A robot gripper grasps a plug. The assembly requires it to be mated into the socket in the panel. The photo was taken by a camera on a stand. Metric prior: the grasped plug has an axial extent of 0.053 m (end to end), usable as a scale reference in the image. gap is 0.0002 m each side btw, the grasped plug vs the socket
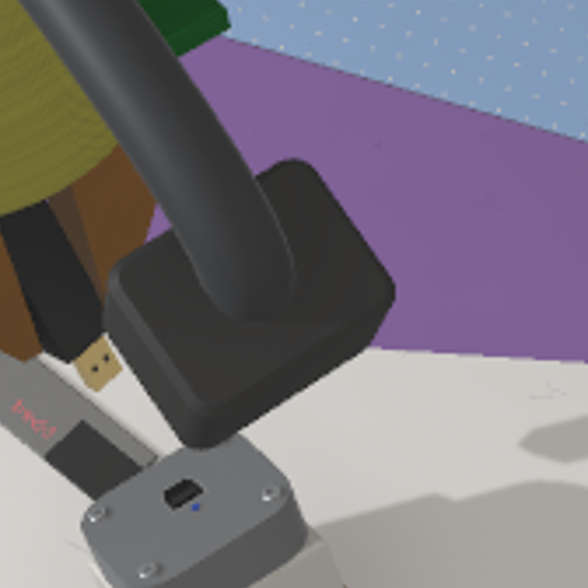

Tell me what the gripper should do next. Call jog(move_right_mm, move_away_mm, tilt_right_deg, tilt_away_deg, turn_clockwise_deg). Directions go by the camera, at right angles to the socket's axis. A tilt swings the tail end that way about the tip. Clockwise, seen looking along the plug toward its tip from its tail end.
jog(5.9, -23.7, 5, 1, 11)
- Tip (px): [101, 376]
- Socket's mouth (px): [181, 493]
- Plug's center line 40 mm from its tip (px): [23, 241]
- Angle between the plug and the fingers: 13°
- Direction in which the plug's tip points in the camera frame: [0.33, 0.65, 0.69]
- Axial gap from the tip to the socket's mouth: 20.5 mm
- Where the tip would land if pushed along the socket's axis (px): [131, 443]
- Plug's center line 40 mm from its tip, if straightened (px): [36, 233]
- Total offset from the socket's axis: 24.4 mm
